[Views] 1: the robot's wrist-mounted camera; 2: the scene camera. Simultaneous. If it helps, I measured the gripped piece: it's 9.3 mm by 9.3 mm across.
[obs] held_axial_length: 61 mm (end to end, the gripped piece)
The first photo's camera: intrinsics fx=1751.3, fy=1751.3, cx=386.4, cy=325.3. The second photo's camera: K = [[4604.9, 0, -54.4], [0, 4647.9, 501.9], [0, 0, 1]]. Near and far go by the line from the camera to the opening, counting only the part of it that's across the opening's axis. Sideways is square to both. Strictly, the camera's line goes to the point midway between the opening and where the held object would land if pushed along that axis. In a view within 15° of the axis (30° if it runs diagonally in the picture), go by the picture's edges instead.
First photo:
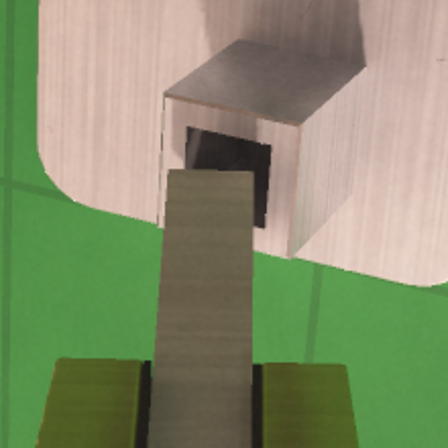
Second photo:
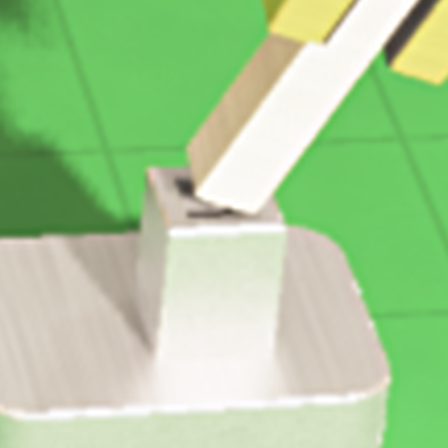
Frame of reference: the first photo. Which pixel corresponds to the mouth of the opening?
[226, 177]
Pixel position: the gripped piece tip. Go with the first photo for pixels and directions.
[210, 204]
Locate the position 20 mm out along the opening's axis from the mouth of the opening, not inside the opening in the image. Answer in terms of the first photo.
[149, 244]
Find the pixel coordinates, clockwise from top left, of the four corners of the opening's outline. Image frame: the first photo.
[186, 125], [271, 145], [265, 229], [181, 209]
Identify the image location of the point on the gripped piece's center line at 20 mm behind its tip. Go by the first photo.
[205, 321]
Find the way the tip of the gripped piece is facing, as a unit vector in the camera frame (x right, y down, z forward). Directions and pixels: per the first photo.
[-0.05, -0.65, 0.76]
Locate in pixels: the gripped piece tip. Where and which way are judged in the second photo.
[220, 180]
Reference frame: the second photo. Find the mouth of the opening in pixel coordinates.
[216, 196]
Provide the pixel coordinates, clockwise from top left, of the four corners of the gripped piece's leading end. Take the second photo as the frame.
[186, 147], [244, 164], [254, 212], [196, 195]
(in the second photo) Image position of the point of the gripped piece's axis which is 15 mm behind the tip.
[274, 107]
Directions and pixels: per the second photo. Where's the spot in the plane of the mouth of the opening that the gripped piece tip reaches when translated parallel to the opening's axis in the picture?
[218, 203]
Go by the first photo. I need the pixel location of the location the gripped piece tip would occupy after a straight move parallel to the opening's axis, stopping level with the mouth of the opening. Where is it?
[224, 192]
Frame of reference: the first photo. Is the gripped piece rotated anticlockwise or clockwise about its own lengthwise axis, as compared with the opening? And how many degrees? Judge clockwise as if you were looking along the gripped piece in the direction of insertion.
0.1 degrees anticlockwise
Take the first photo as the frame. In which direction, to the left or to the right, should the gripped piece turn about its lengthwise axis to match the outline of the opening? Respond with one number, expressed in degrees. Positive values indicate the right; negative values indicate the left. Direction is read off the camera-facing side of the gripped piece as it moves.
0.1
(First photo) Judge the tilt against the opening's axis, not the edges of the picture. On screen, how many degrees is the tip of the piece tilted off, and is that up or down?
25.1°, up
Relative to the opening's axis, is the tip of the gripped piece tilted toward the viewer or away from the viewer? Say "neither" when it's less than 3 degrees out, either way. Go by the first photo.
away
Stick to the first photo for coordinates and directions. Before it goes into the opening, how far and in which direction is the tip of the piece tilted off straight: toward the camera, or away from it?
5.0° away from the camera
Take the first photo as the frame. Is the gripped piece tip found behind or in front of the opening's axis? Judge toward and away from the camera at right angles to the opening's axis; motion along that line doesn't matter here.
behind
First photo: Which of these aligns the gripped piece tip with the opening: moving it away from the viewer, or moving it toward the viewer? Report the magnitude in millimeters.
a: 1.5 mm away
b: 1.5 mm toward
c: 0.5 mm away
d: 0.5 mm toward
b
